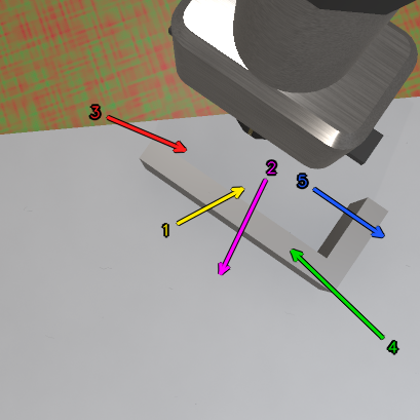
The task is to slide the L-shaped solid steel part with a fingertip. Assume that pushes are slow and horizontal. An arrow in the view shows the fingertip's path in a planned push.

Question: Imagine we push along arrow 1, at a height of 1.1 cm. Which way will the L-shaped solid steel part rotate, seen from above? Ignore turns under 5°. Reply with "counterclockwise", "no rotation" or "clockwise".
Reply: clockwise

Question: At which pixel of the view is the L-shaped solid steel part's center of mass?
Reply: (266, 221)

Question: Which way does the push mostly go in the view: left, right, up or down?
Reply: right

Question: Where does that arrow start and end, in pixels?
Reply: From (178, 223) to (241, 189)
